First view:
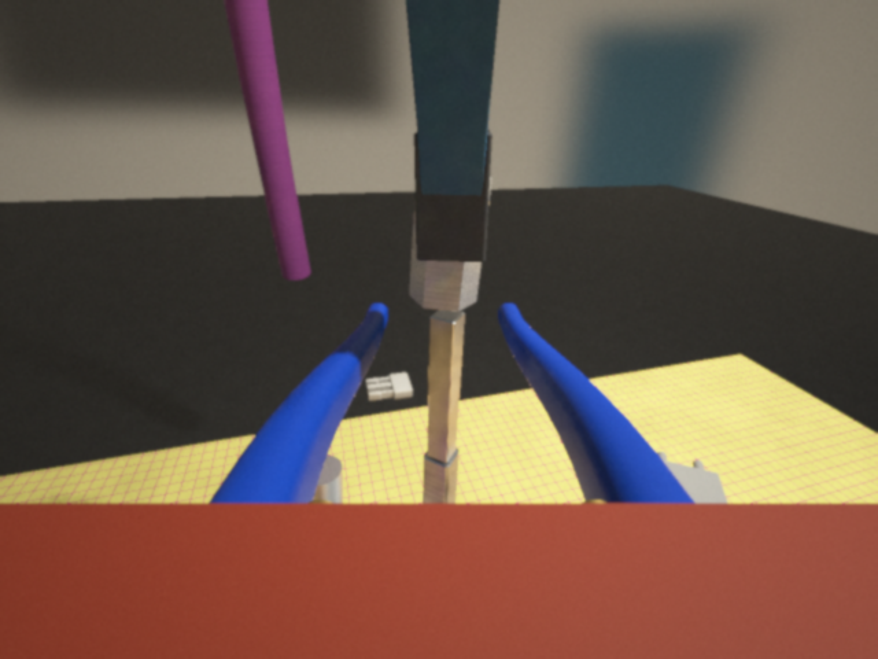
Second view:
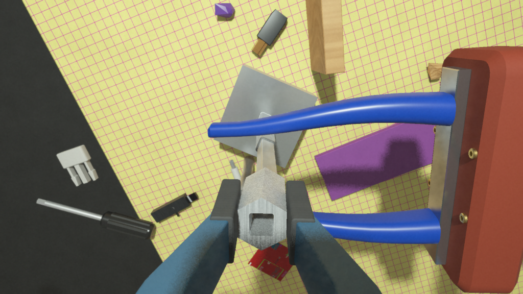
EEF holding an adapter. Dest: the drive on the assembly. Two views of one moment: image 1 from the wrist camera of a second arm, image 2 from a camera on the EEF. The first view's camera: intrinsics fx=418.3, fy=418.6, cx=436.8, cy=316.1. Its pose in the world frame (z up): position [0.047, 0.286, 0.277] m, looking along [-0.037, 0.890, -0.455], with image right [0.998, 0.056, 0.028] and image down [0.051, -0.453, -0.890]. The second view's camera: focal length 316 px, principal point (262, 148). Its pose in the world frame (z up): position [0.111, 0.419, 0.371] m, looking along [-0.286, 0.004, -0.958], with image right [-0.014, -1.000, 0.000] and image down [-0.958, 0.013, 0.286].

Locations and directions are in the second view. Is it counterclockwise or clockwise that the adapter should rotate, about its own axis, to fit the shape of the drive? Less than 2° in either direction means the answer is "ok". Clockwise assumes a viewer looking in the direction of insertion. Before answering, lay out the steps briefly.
Across its leading end, its midline runs from (246, 187) to (284, 188)
Matched to the drive, that would run from (247, 180) to (282, 195)
So it's rolled about 23° counterclockwise
Final answer: Clockwise
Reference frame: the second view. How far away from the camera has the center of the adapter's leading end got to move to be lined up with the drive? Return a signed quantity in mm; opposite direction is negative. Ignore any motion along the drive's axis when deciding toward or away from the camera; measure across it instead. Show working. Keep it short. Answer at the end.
The second view: leading end at (265, 188), drive at (266, 180)
The first view: leading end at (442, 298), drive at (447, 313)
Let g be the gap along the axis, d the offset away from the second view's camera, and s the offset to the right in the second view
s ≈ -0.8 mm
In the second view it looks 3.9 mm out along the axis: 0.38 g + 0.92 d + 0.01 s = 3.9
In the first view it looks 5.1 mm out along the axis: 0.89 g - 0.45 s = 5.1
Solving: g = 5.3 mm, d = 2.0 mm
Final answer: -2.0
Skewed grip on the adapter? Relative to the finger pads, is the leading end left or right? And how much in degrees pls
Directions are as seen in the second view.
Right, 2°
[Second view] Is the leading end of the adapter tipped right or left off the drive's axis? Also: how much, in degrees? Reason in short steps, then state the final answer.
Leading end at (265, 188)
30 mm back along its center line: (262, 212)
If it were straight, that would be at (265, 215)
The difference has a component of 3.0 px left
At about 2.28 px/mm, that's 3.0 / 2.28 = 1.3 mm
Its back end leans asin(1.3 / 30) = 2° that way, so its leading end points right
Final answer: Right, 2°
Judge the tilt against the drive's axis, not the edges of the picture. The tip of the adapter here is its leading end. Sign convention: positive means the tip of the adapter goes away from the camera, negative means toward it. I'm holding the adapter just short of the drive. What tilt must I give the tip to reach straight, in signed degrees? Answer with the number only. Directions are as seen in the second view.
-3
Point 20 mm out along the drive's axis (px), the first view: (450, 259)
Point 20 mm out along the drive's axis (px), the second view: (266, 196)
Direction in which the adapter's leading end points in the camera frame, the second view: [0.04, -0.24, 0.97]
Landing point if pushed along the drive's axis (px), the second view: (265, 184)
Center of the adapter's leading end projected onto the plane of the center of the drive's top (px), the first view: (442, 312)
